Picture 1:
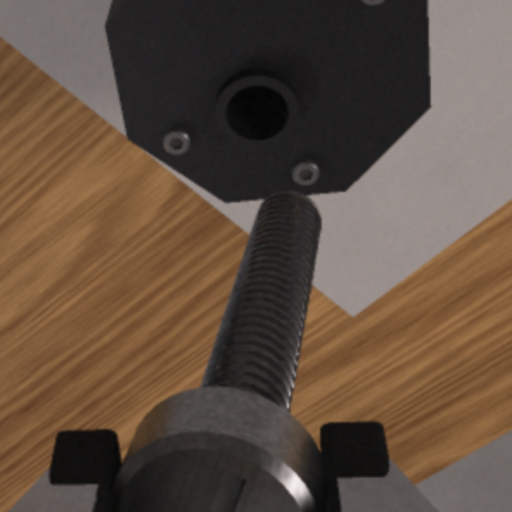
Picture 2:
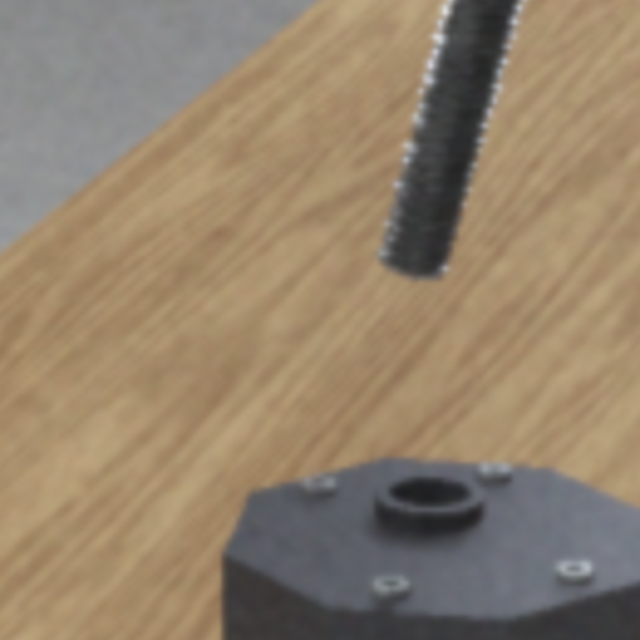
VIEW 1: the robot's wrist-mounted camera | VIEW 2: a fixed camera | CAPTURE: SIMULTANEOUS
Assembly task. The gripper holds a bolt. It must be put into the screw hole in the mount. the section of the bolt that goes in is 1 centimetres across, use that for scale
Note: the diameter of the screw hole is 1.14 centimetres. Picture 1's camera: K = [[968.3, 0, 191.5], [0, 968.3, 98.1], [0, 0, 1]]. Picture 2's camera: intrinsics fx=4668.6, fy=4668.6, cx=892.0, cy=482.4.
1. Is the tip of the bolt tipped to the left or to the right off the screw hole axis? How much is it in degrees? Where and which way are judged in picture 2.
13 degrees left
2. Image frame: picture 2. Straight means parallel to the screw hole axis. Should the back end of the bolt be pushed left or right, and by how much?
Left, 13°
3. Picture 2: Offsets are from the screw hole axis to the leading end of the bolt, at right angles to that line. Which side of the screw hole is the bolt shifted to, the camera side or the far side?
The camera side, 2.5 mm.
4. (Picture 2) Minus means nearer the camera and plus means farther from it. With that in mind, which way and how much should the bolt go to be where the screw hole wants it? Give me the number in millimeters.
+2.5 mm
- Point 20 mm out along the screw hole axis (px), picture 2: (433, 355)
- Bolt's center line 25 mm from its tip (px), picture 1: (269, 300)
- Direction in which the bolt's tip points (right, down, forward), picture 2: [-0.29, 0.88, 0.39]
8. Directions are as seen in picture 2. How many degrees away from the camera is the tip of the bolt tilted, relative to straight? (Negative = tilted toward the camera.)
4°
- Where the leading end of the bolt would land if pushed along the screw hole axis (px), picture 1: (279, 111)
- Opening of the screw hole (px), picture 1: (257, 113)
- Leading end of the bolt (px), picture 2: (411, 266)
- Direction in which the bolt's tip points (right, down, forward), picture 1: [0.20, -0.30, 0.93]
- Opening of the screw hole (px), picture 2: (430, 492)
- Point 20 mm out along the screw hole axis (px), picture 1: (260, 172)
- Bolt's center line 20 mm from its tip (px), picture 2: (448, 131)
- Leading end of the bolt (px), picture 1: (289, 218)
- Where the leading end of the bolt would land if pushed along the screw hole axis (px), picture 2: (406, 498)
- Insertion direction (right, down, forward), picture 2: [-0.06, 0.93, 0.35]
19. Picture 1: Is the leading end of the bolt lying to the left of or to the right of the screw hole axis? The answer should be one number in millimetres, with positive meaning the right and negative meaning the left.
4.1
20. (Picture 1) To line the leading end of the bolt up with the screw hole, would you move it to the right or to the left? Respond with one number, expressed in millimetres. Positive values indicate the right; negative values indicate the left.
-4.1
